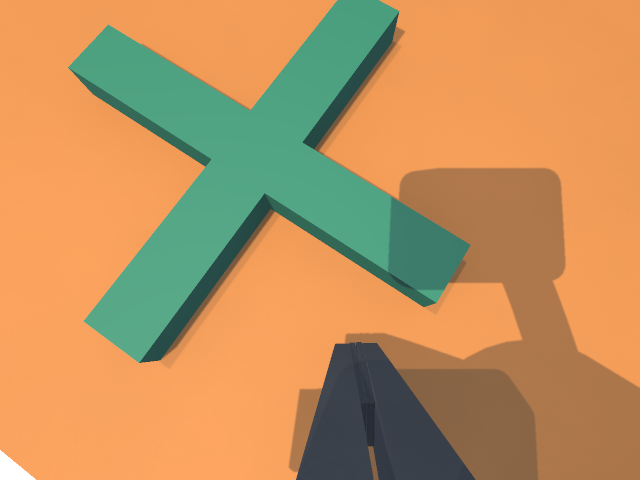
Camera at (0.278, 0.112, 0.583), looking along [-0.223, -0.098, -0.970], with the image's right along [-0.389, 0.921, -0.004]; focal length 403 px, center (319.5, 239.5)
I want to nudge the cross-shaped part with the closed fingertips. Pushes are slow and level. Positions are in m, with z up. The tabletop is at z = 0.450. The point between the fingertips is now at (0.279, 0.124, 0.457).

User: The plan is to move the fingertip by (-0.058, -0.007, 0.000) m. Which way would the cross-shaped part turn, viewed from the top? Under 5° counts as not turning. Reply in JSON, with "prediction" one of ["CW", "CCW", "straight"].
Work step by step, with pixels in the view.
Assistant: The push goes from (355, 360) to (401, 184).
In the view, it goes mostly up.
The center of mass is at (260, 161).
The push's line passes right of the center of mass.
Pushing up, right of the center of mass, turns it counterclockwise.
Answer: {"prediction": "CCW"}

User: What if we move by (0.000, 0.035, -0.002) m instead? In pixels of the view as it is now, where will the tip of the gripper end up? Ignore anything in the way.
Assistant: (467, 408)
